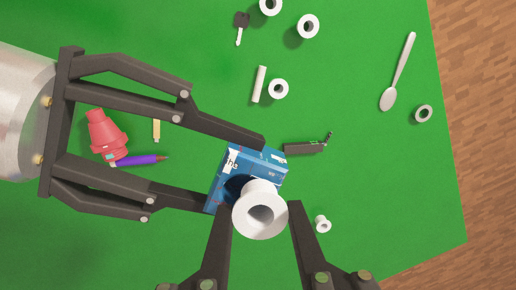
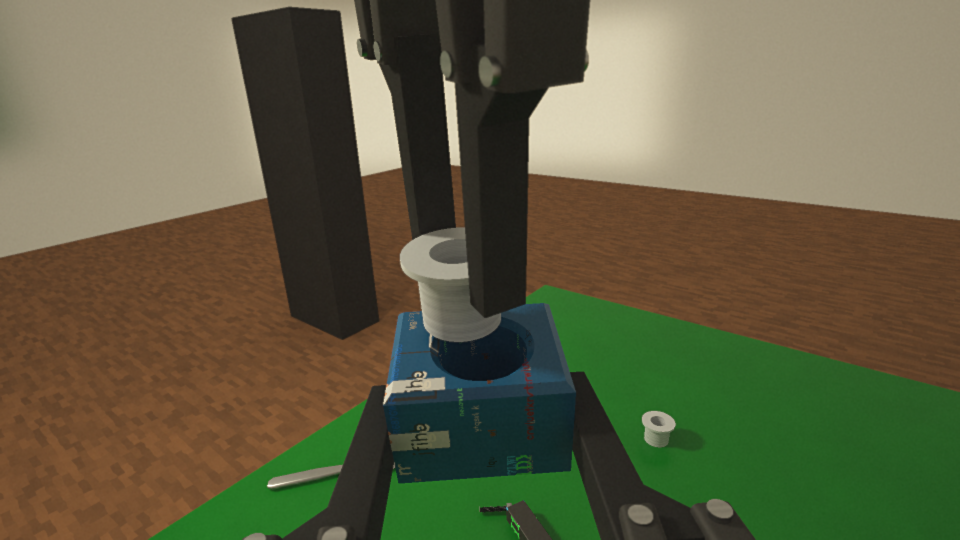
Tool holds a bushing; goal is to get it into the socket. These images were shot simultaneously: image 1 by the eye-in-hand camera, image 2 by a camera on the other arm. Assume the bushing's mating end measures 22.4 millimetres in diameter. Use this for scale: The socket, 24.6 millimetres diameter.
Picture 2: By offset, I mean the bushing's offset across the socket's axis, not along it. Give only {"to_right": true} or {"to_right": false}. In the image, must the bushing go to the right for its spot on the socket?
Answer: {"to_right": true}

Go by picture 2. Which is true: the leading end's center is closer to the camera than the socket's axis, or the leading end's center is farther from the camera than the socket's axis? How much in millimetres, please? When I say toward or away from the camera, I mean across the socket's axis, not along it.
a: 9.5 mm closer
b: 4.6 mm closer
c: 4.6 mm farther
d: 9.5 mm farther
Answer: d

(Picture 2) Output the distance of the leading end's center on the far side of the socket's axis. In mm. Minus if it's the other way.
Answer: +9.5
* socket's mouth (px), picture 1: x=241, y=194
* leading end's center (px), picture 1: x=259, y=195
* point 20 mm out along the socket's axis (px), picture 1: x=240, y=213
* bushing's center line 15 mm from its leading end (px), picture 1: x=259, y=209
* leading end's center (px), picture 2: x=462, y=318
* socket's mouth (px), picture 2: x=482, y=345
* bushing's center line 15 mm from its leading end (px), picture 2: x=458, y=272
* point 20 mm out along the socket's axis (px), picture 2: x=478, y=282
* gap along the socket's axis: 2.9 mm
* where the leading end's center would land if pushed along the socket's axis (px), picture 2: x=463, y=326
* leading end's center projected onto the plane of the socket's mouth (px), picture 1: x=258, y=192
